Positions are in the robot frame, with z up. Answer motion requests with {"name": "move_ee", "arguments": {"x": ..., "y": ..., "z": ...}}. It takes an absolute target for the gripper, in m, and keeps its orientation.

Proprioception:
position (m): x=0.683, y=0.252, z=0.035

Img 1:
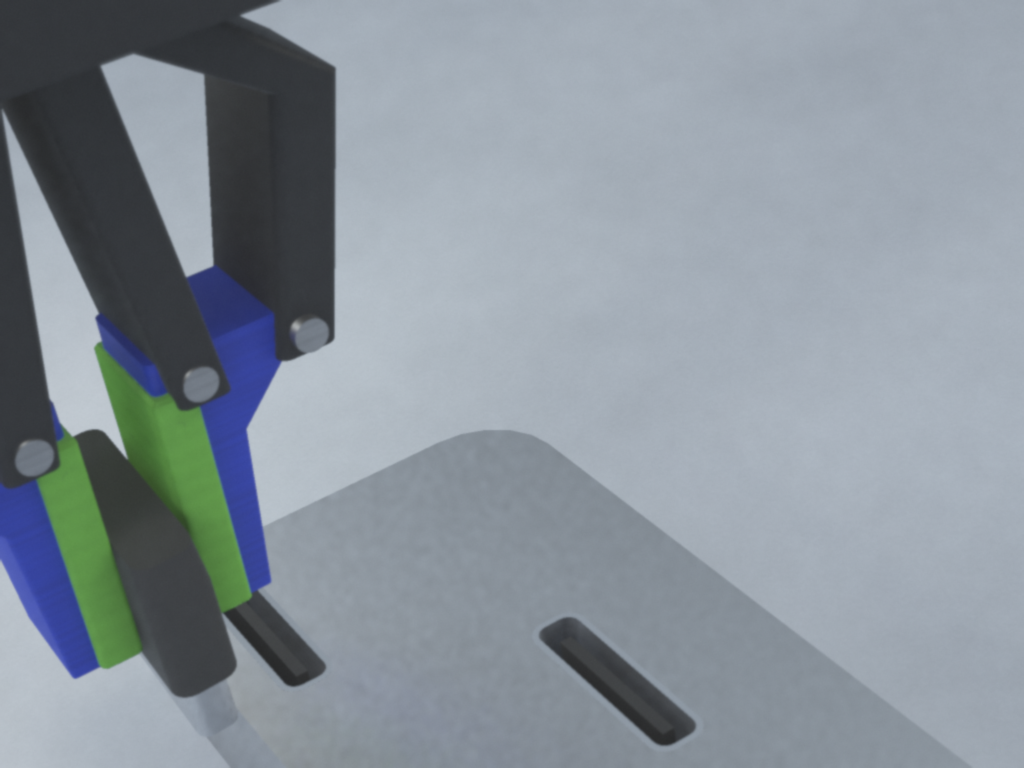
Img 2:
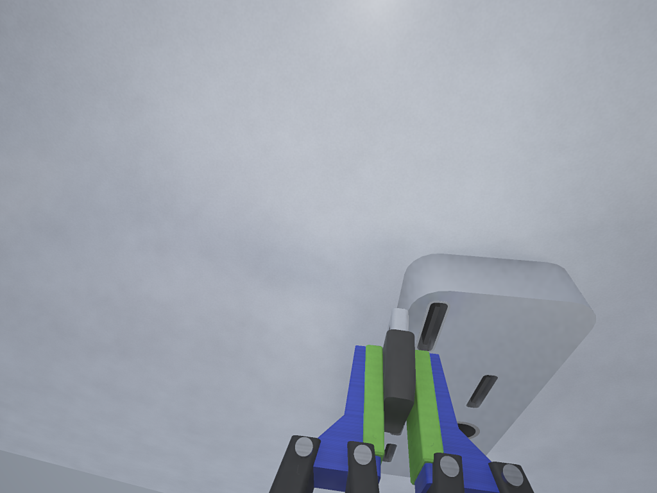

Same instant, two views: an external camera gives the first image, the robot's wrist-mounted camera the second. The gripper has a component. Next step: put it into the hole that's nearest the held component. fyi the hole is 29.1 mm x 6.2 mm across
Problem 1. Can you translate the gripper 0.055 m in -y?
{"name": "move_ee", "arguments": {"x": 0.683, "y": 0.197, "z": 0.035}}
